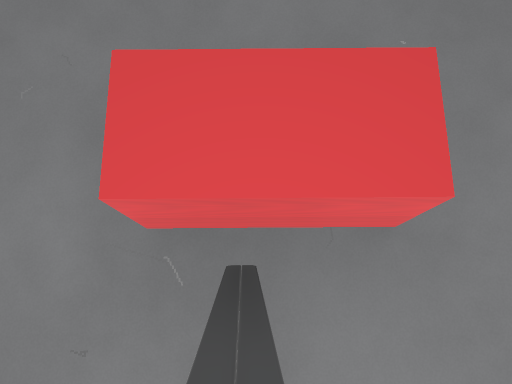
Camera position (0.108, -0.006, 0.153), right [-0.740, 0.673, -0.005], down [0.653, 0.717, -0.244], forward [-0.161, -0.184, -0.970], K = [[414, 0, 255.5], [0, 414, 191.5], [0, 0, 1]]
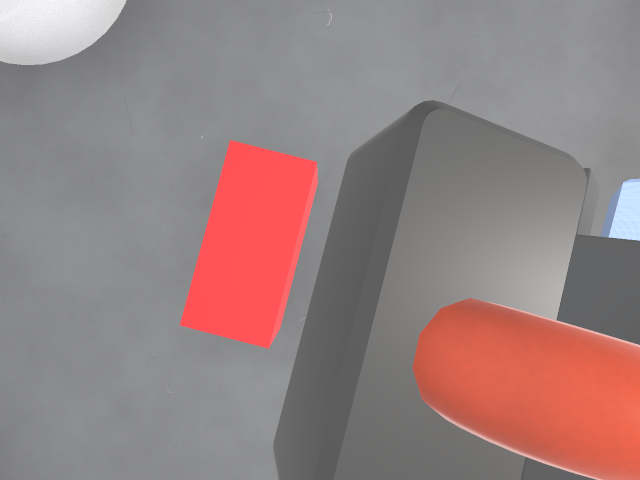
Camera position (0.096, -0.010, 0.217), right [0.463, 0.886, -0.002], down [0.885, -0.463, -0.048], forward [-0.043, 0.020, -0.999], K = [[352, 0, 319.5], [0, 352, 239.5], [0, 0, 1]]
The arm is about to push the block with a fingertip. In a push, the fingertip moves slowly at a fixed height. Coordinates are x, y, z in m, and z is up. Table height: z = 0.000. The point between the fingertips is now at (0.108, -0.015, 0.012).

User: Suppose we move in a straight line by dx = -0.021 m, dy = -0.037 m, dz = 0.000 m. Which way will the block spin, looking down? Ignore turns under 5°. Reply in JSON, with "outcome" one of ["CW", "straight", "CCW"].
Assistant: {"outcome": "CW"}
